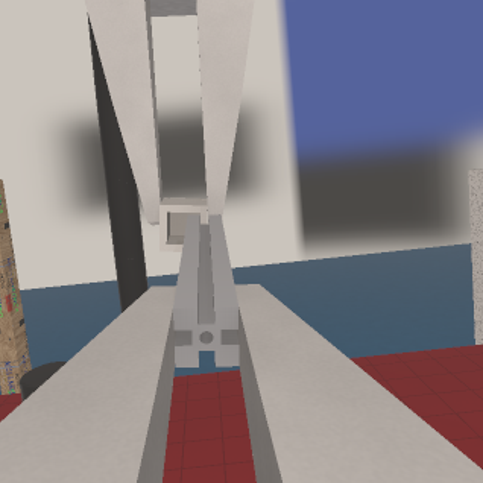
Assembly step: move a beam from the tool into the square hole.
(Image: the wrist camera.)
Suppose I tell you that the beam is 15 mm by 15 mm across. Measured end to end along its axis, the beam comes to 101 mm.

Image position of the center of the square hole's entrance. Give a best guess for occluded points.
(183, 228)

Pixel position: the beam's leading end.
(204, 230)

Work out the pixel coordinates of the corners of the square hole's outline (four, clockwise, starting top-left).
(166, 212), (200, 212), (199, 245), (166, 244)

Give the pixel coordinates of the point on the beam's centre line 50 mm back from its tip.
(205, 266)

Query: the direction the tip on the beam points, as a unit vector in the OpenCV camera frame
[-0.01, -0.21, 0.98]

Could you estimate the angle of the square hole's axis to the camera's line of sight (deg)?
12.0°

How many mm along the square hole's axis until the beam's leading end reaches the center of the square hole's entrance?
Unclear from nearly end-on: about 0 to 21 mm. A side view would settle it.

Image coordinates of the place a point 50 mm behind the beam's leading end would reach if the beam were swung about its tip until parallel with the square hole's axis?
(205, 261)

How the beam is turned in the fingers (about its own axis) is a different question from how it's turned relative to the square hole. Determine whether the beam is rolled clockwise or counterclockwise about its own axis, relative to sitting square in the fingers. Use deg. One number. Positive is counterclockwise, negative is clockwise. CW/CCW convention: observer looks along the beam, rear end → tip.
0.0

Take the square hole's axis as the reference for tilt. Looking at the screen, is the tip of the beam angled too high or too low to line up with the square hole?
Too high

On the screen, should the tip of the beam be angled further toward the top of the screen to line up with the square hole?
No

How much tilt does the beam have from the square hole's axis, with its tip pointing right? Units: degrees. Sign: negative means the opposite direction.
0.0

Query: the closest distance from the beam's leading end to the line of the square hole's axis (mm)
9.9 mm
